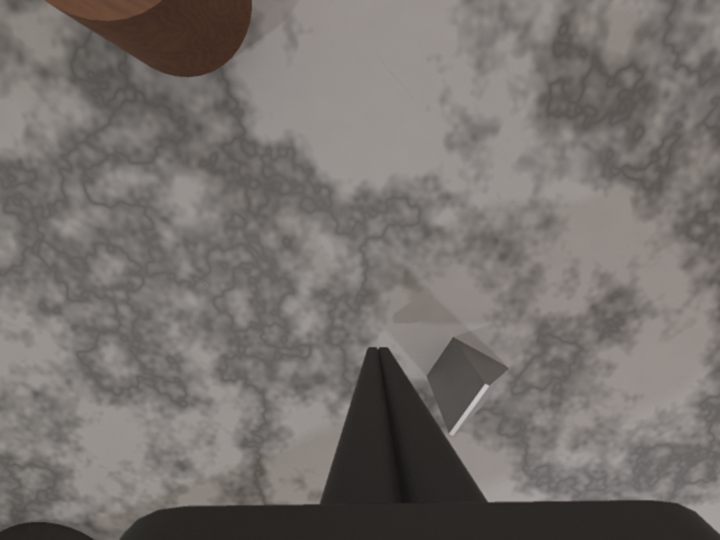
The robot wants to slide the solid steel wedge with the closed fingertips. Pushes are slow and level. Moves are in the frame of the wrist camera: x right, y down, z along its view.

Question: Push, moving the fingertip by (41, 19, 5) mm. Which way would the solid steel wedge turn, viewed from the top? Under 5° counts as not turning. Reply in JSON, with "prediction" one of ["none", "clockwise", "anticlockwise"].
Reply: {"prediction": "none"}

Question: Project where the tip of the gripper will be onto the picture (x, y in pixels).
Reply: (461, 388)

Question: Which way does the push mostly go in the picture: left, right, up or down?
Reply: right

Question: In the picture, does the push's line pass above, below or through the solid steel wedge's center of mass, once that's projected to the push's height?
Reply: Through it

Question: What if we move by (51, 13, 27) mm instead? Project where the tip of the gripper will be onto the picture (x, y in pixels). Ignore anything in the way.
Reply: (468, 363)

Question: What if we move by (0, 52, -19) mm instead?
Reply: (380, 488)
